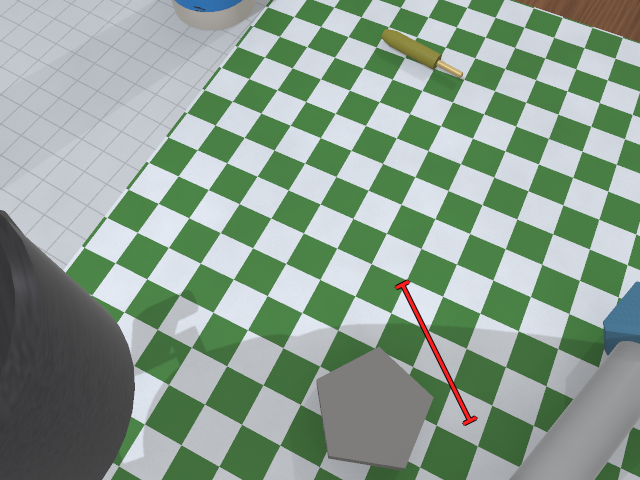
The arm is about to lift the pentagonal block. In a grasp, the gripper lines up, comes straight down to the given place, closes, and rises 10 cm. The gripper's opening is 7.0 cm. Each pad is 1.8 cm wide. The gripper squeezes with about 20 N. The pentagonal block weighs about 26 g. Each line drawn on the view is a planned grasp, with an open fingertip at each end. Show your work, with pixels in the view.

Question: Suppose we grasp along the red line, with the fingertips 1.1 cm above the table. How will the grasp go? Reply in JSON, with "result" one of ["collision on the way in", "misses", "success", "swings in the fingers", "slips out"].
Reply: Open fingertips: [402, 284] and [469, 420]
Way in: clear.
Between the pads: nothing. They close 0.3 cm to the side of it.
Answer: {"result": "misses"}
